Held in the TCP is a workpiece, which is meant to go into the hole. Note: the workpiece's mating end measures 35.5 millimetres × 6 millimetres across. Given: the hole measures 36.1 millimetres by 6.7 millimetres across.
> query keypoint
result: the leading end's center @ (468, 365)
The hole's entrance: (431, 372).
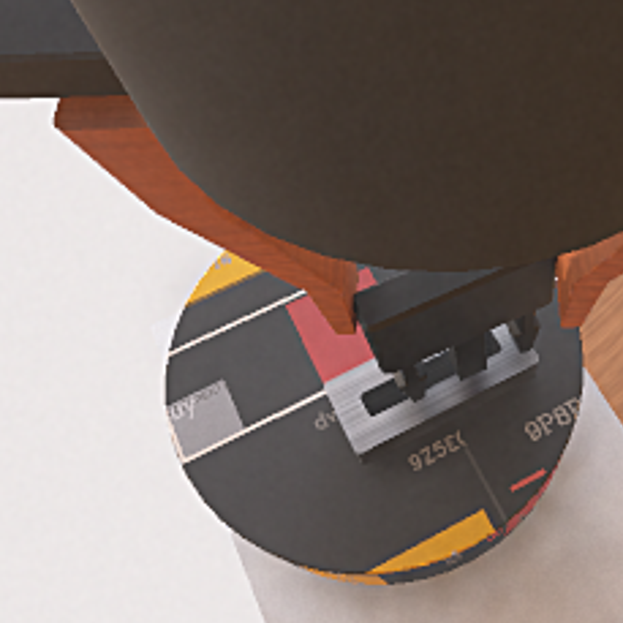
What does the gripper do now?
Swing the workpiece's tail end 3° right, pivoting on its leading end. Twist it 4° counterclockwise, as seen from its tail end. Shift the workpiece 0.0090 m left and 0.0006 m to the near side. Then guide it straight in.
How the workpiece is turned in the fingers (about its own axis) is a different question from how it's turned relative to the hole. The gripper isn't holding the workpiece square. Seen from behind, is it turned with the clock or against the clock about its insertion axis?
It's turned against the clock.
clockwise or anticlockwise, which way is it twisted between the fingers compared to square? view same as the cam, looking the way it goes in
anticlockwise
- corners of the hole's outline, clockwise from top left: (358, 394), (490, 328), (503, 350), (370, 418)
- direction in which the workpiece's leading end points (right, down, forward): [0.08, 0.40, 0.91]
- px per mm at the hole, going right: 4.1
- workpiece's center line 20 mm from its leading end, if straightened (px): (468, 330)
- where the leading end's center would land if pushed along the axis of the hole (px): (468, 366)
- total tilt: 3°
